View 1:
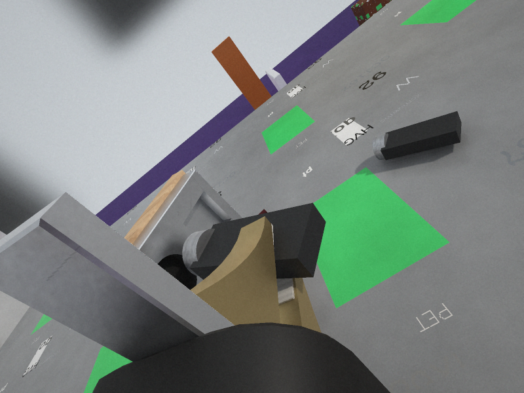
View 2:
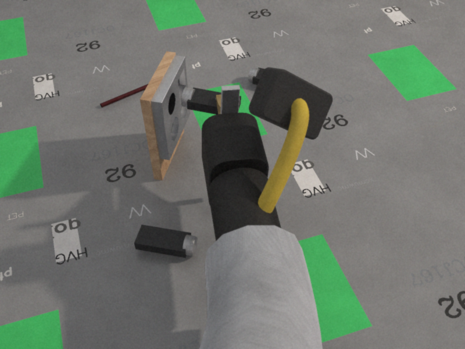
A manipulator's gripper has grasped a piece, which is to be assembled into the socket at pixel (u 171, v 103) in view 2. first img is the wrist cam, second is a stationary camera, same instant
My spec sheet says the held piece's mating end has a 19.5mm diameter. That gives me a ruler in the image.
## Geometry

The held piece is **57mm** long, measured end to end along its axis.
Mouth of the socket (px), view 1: x=175, y=279
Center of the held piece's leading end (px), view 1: x=199, y=253
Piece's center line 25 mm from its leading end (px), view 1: x=241, y=247
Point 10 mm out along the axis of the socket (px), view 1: x=189, y=278
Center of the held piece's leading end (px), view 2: x=183, y=96
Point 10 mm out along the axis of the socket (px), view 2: x=181, y=105
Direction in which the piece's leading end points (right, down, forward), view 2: [-0.97, -0.19, 0.11]
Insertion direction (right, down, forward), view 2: [-0.97, -0.16, 0.16]
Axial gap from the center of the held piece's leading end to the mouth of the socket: 8.8 mm
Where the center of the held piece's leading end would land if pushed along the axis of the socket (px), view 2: x=175, y=95
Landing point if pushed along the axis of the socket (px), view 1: x=188, y=255
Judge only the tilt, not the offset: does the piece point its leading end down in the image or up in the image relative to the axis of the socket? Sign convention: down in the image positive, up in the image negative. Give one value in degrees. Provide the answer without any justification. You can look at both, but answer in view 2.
-2
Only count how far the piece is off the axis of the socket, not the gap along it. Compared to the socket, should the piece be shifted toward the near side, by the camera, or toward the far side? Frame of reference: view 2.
Toward the near side, 8.8 mm.
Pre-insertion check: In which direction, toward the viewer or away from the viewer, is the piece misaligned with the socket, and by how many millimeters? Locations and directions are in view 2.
Away from the viewer, 8.8 mm
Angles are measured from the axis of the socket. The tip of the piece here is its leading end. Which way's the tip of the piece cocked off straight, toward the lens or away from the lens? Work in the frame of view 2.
Toward
